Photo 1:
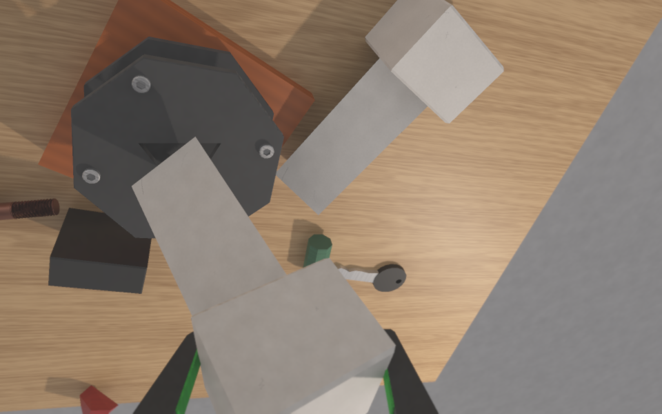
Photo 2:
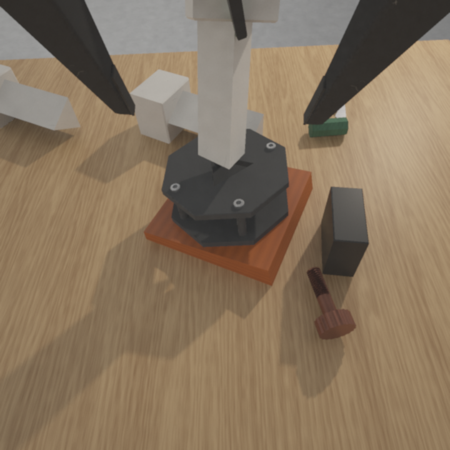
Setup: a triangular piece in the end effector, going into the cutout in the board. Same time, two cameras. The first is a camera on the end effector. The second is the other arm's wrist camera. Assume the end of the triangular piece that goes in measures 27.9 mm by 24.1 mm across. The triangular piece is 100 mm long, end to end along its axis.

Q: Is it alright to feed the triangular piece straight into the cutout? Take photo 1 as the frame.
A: Not yet. Swing the triangular piece's rear end 20° to the left and 10° nearer to the camera, pivoting on its tip. Roll it 36° clockwise, as seen from its rear end. Move the triangular piece 1 mm to the right. Then push it straight in.
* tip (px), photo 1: (177, 173)
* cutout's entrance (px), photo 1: (181, 163)
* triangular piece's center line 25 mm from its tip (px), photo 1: (203, 218)
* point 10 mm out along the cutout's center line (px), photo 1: (181, 176)
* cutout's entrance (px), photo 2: (225, 167)
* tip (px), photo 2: (224, 158)
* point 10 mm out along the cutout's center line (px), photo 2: (223, 154)
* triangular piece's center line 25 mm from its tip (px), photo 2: (225, 114)
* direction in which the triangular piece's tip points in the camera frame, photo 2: [-0.03, 0.86, 0.51]
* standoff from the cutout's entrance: 8 mm
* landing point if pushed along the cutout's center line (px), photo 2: (225, 169)
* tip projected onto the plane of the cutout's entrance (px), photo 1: (177, 163)
